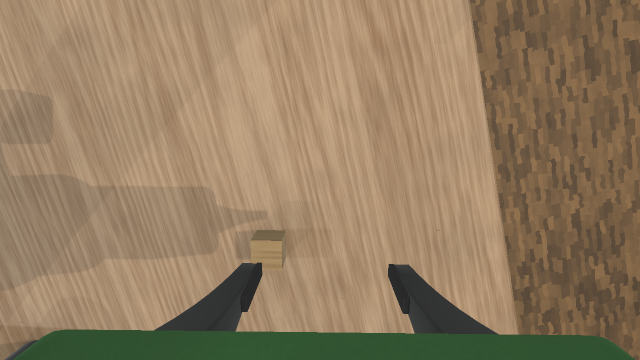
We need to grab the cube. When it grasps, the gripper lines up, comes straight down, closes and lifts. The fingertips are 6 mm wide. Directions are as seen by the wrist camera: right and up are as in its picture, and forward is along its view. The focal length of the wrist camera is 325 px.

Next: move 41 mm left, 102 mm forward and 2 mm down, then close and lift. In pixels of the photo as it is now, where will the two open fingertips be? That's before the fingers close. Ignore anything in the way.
[232, 234] and [304, 235]

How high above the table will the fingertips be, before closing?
4 mm

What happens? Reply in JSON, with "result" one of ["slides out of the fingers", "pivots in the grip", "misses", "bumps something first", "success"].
{"result": "success"}

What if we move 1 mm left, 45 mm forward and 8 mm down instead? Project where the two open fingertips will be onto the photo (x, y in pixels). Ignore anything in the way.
[275, 260] and [370, 261]

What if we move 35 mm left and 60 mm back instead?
[84, 333] and [299, 335]

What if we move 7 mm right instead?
[278, 268] and [403, 269]

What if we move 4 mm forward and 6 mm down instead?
[264, 279] and [385, 280]

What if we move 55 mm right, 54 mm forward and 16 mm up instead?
[368, 217] and [460, 218]
